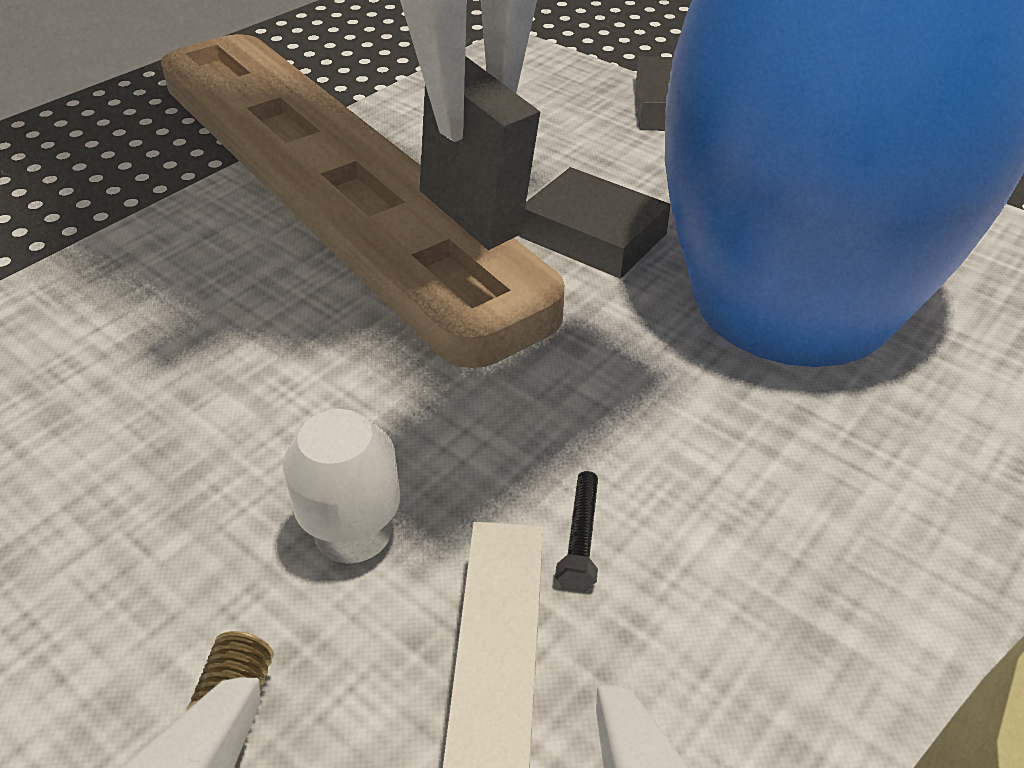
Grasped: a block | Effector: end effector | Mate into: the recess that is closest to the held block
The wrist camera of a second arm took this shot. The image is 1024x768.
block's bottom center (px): [469, 212]
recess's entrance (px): [460, 272]
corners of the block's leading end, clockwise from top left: [419, 191], [452, 177], [520, 234], [488, 250]
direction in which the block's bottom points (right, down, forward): [-0.11, 0.65, 0.75]
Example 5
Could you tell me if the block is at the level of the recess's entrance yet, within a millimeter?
no
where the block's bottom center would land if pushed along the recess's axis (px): [471, 279]
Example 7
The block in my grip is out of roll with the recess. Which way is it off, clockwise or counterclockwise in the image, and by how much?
Counterclockwise, by 5°.
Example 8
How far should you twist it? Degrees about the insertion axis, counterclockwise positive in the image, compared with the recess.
-5
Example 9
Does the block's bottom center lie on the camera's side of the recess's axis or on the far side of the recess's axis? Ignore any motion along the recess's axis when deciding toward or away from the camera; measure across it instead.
camera's side
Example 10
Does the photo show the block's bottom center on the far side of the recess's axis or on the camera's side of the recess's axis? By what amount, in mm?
3 mm to the camera's side
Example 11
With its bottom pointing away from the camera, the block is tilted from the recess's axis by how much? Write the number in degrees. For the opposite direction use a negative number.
6
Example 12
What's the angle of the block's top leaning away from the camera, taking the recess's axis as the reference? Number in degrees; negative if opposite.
-6
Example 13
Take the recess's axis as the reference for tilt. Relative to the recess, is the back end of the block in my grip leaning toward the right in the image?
Yes
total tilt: 8 degrees
